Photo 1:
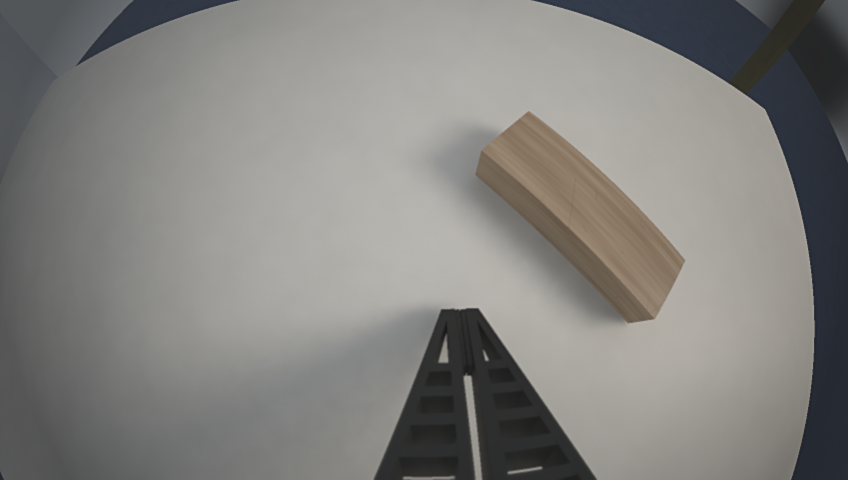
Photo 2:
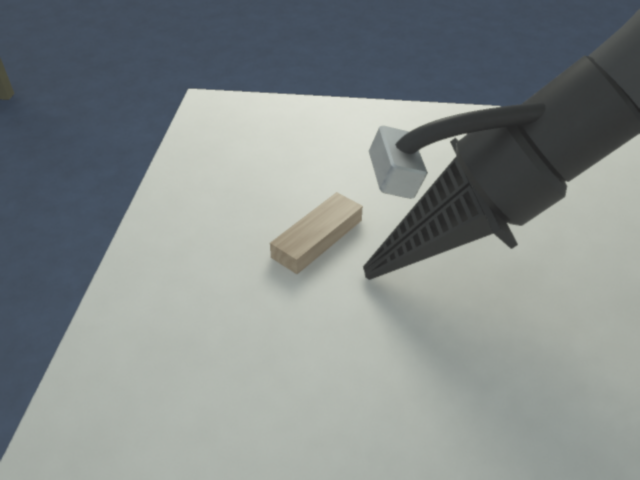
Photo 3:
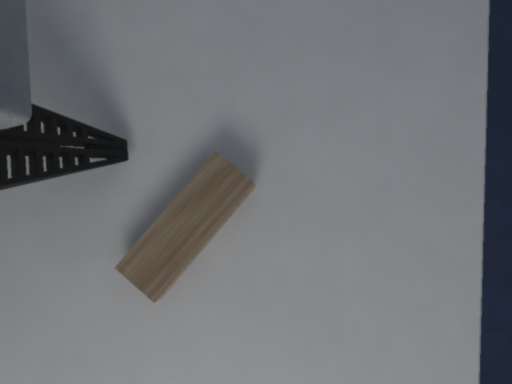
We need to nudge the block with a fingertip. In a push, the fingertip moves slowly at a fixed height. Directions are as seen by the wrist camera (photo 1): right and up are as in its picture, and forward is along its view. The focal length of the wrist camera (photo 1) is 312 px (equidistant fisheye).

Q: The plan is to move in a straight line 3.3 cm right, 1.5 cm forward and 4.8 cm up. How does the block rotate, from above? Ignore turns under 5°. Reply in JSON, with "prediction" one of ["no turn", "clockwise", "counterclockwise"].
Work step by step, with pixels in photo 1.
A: The push goes from (459, 314) to (537, 183).
In photo 1, it goes mostly up.
The center of mass is at (585, 215). Projected to the push's height, it's at (581, 219).
The push's line passes left of the center of mass.
Pushing up, left of the center of mass, turns it clockwise.
Answer: {"prediction": "clockwise"}
